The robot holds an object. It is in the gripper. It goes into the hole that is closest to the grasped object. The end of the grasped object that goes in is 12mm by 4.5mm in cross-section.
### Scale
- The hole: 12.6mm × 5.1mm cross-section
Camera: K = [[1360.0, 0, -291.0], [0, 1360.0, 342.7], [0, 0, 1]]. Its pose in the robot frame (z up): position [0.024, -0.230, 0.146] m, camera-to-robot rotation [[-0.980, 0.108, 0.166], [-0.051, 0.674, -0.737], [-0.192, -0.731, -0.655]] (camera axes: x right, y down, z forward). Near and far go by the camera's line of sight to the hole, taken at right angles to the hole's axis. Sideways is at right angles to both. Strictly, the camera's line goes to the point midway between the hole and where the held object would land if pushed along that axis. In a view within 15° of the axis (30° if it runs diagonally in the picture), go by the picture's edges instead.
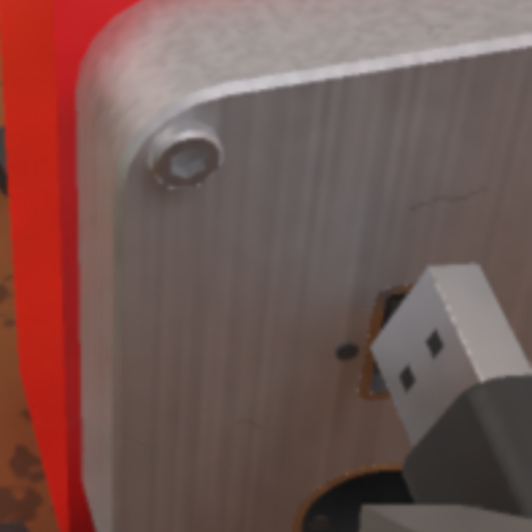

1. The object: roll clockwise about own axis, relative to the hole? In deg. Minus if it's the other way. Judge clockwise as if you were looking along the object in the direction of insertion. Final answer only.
11.0

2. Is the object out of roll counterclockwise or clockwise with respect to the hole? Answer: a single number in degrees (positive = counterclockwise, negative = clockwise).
-11.0

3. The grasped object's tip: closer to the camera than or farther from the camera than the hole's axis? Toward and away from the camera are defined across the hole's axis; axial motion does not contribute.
Closer

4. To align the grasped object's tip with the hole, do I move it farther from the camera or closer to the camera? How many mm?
Farther, 8.2 mm

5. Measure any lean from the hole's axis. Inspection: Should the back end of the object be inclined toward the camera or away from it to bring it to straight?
The back end should be inclined 13.6° toward the camera.

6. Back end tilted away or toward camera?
away

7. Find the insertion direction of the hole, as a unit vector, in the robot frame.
[0.05, -1.00, 0.00]

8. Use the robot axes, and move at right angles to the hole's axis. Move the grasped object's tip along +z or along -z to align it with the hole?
-z

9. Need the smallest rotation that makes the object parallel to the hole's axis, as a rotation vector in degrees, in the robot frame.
[14, 1, -2]

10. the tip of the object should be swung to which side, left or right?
left

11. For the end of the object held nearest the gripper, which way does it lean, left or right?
left

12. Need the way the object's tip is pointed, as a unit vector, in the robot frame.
[0.08, -0.97, 0.25]

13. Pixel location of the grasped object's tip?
[421, 305]

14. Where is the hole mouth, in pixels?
[405, 342]

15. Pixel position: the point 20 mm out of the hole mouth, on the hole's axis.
[498, 503]

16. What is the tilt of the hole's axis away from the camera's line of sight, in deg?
48.5°

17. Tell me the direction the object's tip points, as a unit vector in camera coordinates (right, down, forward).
[-0.08, -0.82, 0.56]

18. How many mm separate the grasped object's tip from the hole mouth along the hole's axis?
4.3 mm

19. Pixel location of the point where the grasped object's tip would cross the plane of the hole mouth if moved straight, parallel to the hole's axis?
[402, 274]
